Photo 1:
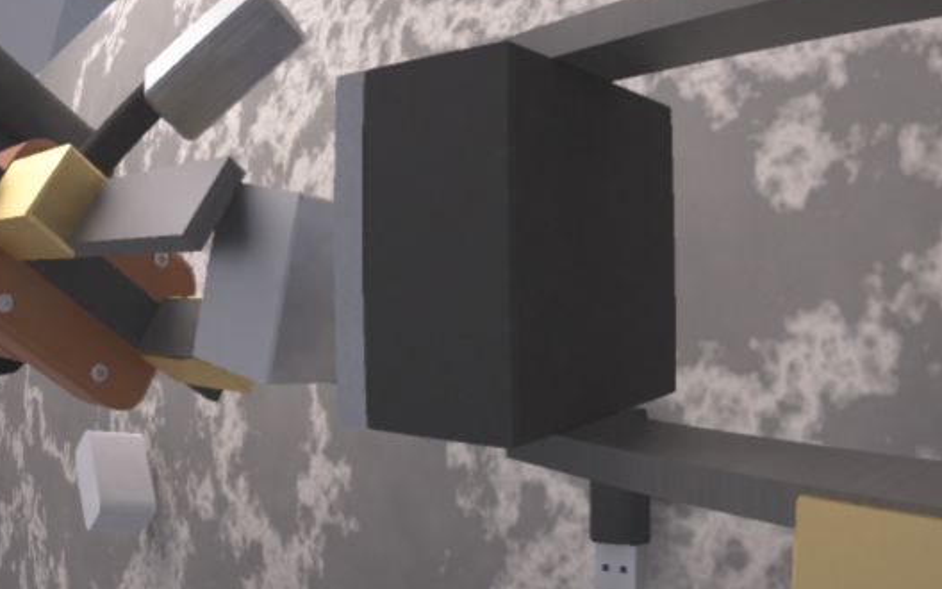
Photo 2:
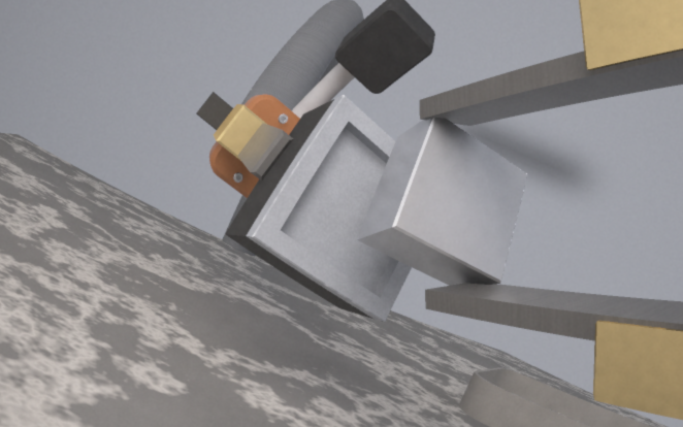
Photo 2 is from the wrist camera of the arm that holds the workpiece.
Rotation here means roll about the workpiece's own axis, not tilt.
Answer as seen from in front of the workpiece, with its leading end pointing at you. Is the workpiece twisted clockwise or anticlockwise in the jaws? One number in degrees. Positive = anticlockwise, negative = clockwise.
29
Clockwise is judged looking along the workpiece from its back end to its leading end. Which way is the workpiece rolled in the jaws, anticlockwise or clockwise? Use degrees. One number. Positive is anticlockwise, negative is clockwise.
-29
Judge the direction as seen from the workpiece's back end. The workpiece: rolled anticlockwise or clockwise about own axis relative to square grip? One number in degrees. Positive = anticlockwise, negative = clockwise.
-29
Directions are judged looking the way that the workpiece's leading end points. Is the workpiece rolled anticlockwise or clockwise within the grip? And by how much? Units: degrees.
Clockwise, 29°
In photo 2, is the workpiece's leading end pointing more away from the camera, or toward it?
Away
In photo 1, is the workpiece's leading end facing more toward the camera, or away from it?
Toward
